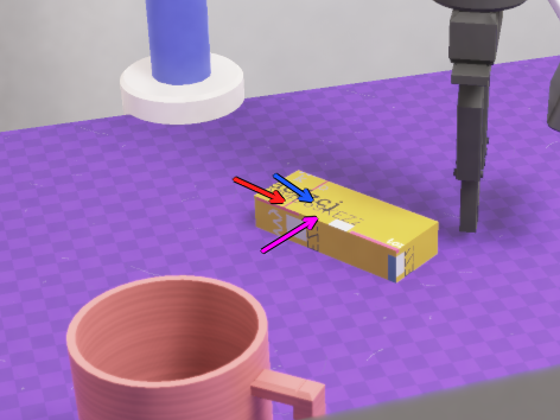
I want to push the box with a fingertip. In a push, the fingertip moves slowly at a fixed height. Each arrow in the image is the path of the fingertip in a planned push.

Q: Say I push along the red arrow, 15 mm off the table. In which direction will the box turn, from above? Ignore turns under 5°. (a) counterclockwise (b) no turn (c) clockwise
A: b
